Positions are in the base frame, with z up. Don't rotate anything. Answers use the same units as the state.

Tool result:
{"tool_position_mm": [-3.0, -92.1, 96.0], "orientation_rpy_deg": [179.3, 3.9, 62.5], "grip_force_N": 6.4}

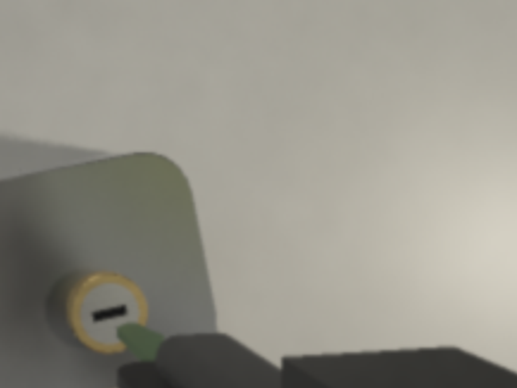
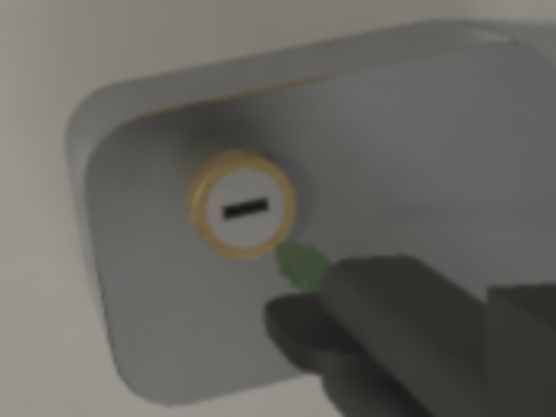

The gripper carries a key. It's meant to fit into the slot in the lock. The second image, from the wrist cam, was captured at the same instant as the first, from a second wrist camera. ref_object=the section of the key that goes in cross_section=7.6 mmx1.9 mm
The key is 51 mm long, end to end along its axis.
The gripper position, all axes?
[-3.0, -92.1, 96.0]
